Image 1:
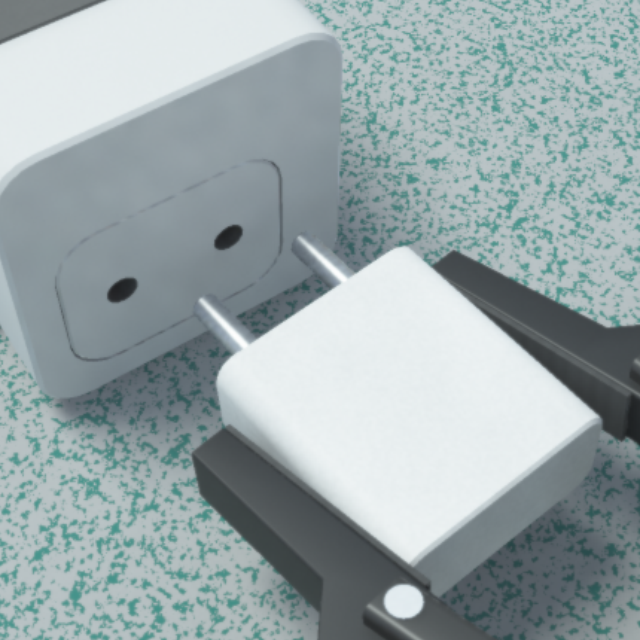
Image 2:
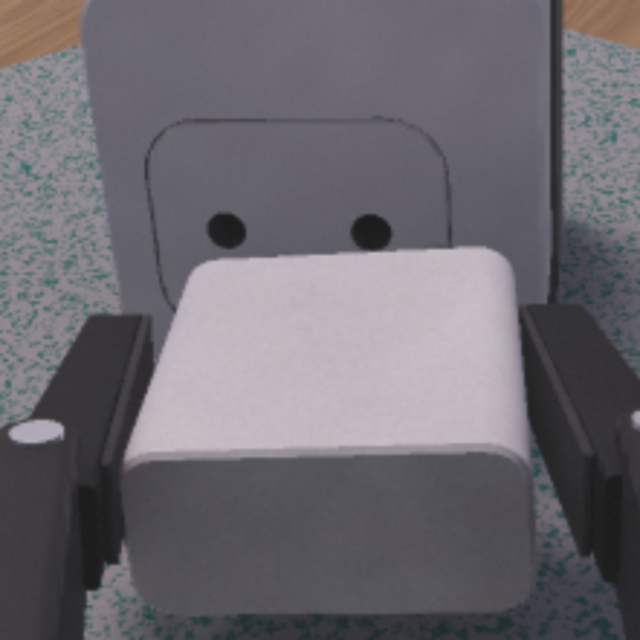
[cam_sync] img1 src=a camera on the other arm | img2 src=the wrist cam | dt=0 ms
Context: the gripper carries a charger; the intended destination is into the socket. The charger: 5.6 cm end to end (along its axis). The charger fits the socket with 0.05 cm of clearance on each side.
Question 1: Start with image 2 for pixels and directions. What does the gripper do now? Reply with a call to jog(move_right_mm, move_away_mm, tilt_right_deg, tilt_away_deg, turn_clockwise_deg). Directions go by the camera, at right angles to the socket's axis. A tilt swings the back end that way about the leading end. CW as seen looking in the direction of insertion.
jog(-8.5, 3.3, -4, 4, 2)
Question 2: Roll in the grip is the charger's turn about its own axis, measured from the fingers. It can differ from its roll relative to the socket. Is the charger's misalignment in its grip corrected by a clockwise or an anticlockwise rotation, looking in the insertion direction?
Clockwise
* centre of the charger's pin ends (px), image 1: x=252, y=271
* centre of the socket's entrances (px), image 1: x=176, y=263
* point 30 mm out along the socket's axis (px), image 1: x=279, y=401
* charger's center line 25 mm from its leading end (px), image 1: x=355, y=374
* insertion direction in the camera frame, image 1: [-0.54, -0.67, 0.51]
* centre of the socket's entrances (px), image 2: x=298, y=231
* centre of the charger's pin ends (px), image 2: x=359, y=262
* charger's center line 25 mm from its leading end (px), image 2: x=346, y=363
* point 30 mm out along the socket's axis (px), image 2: x=247, y=353
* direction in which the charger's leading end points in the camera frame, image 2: [0.13, -0.41, 0.90]
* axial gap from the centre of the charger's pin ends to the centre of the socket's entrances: 8 mm
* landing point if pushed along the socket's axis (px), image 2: x=368, y=233
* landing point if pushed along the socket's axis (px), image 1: x=226, y=239
